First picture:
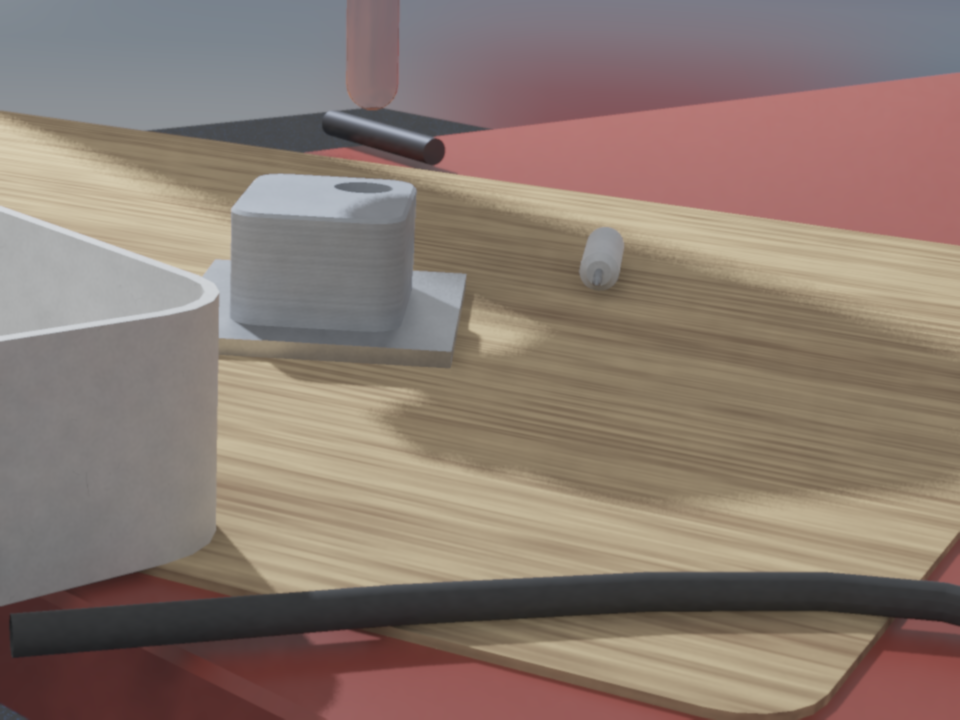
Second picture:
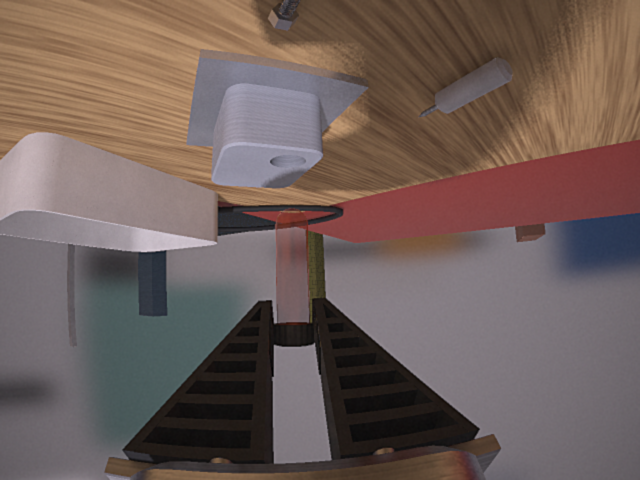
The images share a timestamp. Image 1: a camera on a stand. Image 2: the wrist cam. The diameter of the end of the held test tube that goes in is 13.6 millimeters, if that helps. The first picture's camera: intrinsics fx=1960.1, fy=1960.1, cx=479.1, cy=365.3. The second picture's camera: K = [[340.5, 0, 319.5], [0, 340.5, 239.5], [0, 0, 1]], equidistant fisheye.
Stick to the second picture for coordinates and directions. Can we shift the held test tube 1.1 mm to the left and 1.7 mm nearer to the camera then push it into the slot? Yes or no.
Yes. It's already straight, so go ahead.
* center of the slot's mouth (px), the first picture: [363, 187]
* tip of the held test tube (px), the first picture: [371, 109]
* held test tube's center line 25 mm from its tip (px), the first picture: [373, 12]
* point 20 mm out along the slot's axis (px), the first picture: [366, 112]
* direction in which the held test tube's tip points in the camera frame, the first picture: [-0.03, 0.96, 0.26]
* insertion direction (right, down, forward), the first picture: [-0.05, 0.96, 0.27]
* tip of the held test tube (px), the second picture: [291, 209]
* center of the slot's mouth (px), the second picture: [287, 161]
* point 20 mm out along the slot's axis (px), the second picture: [288, 206]
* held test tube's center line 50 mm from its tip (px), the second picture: [293, 328]
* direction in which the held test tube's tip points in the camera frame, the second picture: [-0.03, -0.99, 0.16]
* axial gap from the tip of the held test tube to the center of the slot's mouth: 21.0 mm
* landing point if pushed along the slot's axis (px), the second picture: [290, 162]
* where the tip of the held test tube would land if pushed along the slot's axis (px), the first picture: [369, 188]
